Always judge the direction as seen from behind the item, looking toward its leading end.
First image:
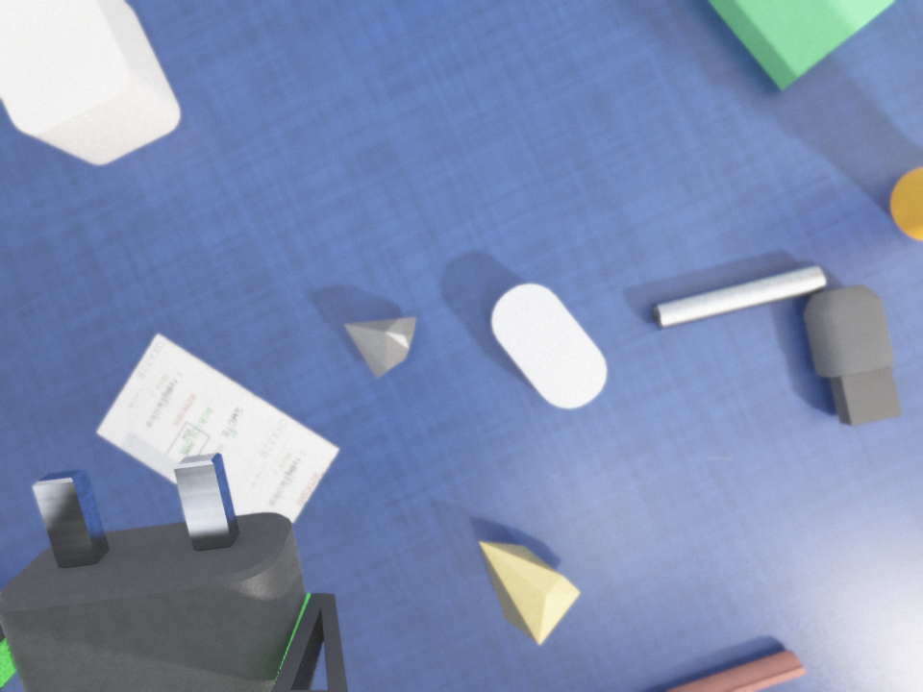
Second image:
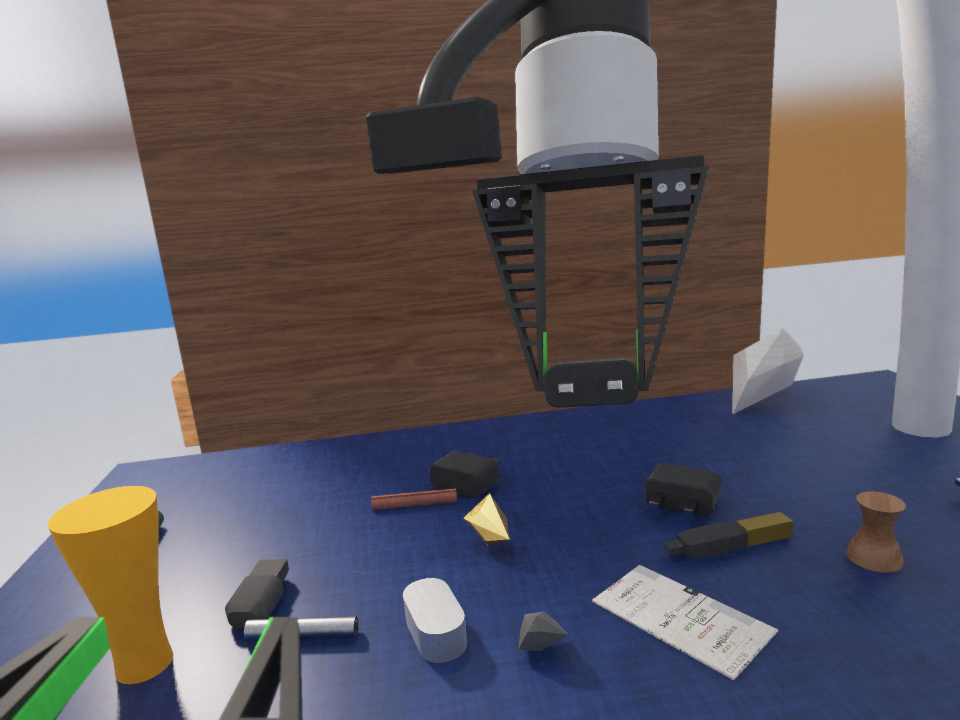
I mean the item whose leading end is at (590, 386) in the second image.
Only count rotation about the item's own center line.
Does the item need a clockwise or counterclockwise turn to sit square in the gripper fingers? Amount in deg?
counterclockwise, 3 degrees
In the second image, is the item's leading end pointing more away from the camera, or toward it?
toward
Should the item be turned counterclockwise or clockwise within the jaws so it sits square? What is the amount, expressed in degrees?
counterclockwise, 3 degrees
